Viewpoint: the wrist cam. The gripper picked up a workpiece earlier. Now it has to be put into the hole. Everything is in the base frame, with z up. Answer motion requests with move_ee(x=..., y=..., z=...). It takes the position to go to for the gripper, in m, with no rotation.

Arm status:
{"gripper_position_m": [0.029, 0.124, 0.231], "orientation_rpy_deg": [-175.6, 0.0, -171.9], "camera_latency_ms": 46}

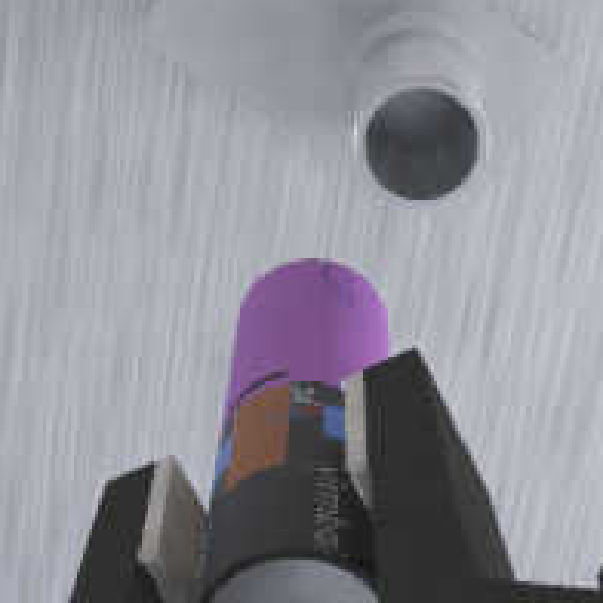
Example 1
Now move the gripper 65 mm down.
move_ee(x=0.029, y=0.124, z=0.166)
